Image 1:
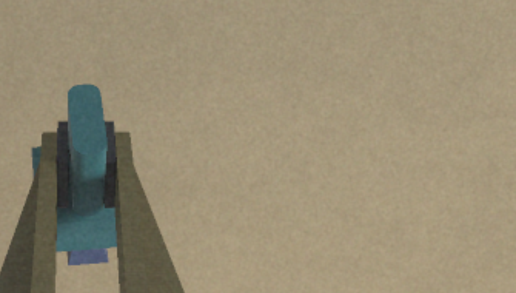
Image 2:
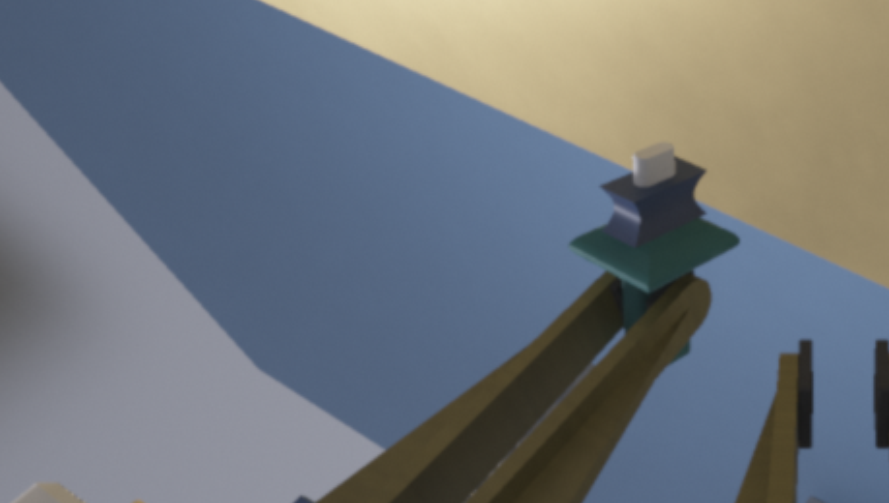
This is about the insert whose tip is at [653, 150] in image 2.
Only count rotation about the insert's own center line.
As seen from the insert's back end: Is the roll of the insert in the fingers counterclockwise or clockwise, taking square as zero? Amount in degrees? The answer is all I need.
5° counterclockwise
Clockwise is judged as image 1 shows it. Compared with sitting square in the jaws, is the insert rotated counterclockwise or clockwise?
counterclockwise
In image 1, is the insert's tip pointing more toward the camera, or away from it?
away
